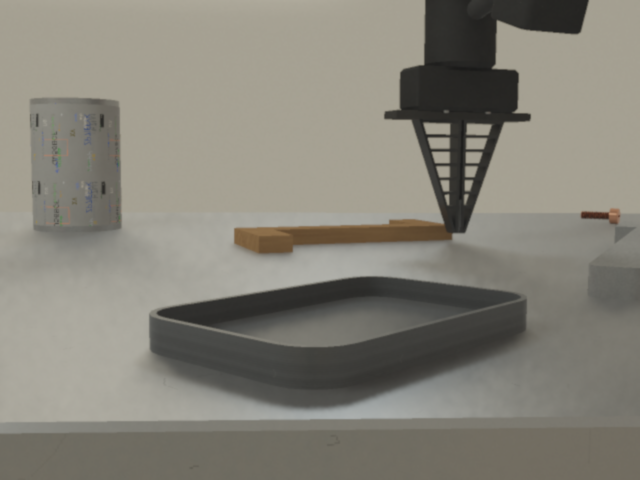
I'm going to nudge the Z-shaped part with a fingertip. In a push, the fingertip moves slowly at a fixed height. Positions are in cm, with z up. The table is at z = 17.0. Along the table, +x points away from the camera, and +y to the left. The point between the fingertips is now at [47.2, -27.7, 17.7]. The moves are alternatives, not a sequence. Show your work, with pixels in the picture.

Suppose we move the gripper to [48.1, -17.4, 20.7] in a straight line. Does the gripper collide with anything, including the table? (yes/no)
Path of the gripper's tip: [456, 232] to [317, 191]
Height above the table: 0.7 cm to 3.7 cm
Nothing is in the way.
Answer: no

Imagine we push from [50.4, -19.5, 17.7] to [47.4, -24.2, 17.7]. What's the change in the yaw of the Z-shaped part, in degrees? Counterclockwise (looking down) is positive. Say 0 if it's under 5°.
Center of mass: [346, 234]
Path: [344, 229] to [407, 232]
Looking along the push, its line passes 2.5 cm left of the center of mass.
Pushing on the left turns it clockwise.
Answer: -17

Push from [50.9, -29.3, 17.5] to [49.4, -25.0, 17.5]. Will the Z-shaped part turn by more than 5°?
Center of mass: [346, 234]
Path: [468, 231] to [416, 233]
The line of the push goes through the center of mass.
That leaves almost no lever to turn it.
Answer: No.
